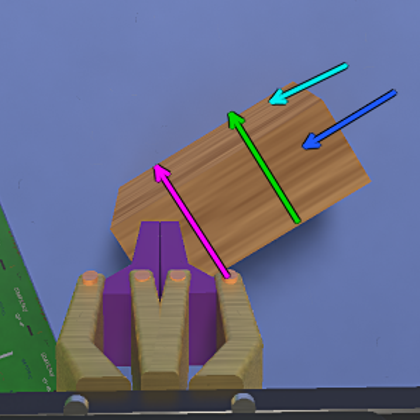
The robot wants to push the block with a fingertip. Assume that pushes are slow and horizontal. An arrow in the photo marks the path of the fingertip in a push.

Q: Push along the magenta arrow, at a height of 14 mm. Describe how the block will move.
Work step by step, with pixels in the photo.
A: The push goes from (227, 276) to (157, 167).
In the photo, it goes mostly up.
The center of mass is at (232, 184). Projected to the push's height, it's at (229, 176).
The push's line passes left of the center of mass.
Pushing up, left of the center of mass, turns it clockwise.
Answer: It slides, and turns clockwise by about 50° (seen from above).
